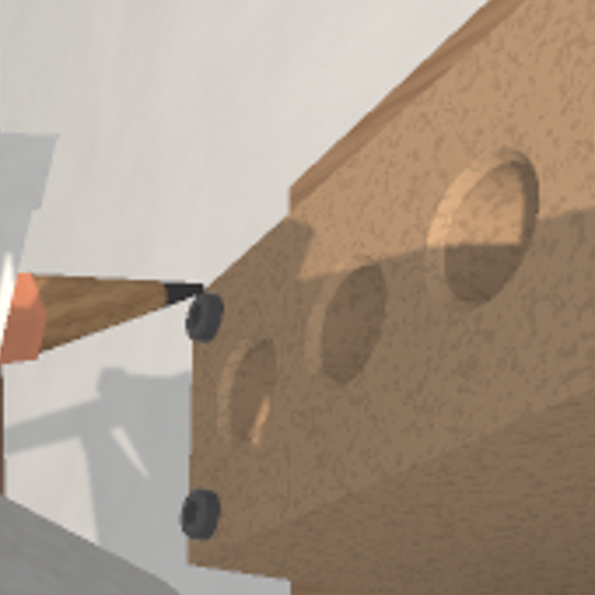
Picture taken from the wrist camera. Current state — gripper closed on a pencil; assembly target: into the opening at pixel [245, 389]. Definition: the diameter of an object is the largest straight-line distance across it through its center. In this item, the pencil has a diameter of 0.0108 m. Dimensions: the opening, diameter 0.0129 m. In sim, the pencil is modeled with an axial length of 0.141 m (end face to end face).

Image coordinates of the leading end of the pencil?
(201, 288)
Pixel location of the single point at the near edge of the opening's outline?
(269, 394)
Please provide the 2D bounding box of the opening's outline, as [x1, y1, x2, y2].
[220, 339, 271, 439]
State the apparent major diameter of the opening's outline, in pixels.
103 px
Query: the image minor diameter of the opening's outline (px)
47 px
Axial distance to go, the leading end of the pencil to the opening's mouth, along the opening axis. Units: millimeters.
15.2 mm
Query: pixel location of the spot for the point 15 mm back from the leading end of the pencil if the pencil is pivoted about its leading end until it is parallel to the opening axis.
(61, 270)
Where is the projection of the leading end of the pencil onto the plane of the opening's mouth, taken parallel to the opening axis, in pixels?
(347, 307)
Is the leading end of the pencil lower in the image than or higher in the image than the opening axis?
higher
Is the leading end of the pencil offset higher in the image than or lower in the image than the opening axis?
higher
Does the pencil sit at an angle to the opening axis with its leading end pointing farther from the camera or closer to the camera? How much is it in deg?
farther, 15.0 degrees
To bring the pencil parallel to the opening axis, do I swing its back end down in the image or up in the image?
up
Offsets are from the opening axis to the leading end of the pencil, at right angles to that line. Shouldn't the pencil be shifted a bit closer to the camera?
No
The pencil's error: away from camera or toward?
Toward the camera.
